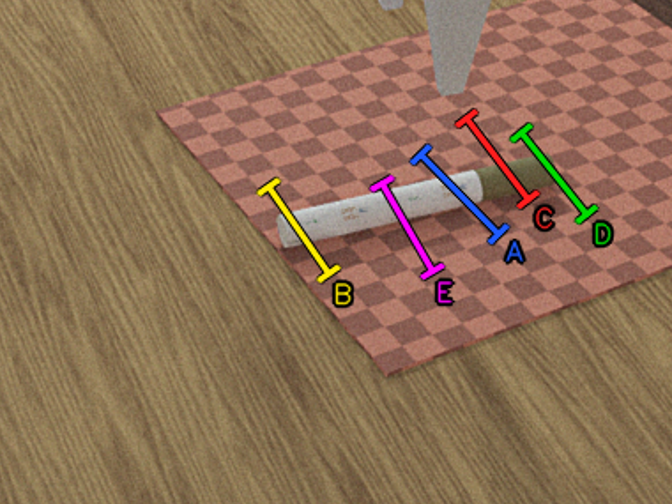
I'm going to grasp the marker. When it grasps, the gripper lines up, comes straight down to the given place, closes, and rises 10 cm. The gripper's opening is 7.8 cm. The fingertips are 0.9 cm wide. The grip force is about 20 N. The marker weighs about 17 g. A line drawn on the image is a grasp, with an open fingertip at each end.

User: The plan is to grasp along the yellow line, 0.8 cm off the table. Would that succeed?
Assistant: Yes
